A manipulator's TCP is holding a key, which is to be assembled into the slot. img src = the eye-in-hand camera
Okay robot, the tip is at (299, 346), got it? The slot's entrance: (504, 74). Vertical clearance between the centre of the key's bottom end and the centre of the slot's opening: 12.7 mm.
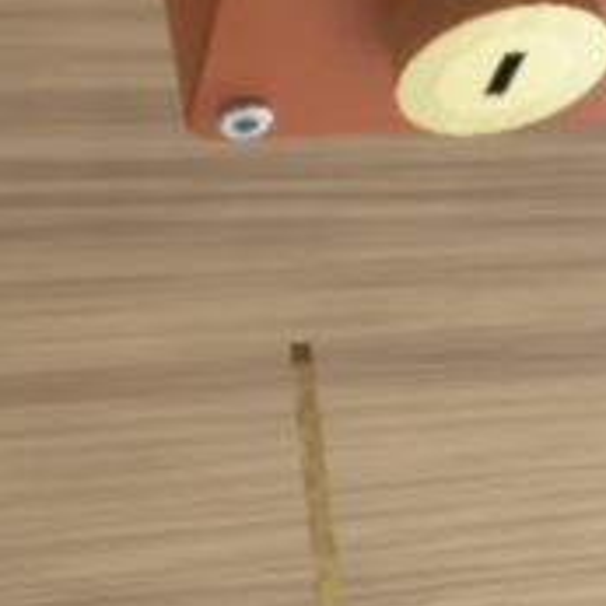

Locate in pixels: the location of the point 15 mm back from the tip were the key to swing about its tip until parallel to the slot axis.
(327, 483)

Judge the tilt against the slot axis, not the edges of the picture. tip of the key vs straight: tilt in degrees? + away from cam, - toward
-2°

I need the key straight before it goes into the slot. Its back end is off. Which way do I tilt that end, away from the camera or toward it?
Toward the camera.

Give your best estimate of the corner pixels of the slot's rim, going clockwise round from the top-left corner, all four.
(504, 51), (529, 50), (504, 95), (480, 96)

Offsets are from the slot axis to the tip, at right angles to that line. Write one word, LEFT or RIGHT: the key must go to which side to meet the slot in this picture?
RIGHT

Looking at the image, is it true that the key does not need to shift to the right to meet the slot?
No

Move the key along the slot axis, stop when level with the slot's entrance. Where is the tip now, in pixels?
(278, 237)

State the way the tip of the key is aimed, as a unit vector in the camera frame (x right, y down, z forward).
[-0.10, -0.93, 0.35]

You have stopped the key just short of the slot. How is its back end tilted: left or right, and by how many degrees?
Left, 5°

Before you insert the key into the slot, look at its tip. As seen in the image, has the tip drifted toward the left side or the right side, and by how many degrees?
The right side, 5 degrees

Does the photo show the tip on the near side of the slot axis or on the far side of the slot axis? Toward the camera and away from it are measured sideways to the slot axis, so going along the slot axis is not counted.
far side

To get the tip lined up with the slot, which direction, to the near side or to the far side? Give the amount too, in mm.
20.7 mm to the near side

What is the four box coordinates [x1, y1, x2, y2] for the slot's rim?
[480, 50, 529, 96]

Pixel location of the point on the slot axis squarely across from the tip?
(538, 193)

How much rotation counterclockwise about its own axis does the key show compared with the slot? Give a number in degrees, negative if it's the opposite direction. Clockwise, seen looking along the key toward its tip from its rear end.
+12

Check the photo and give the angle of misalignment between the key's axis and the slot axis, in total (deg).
5
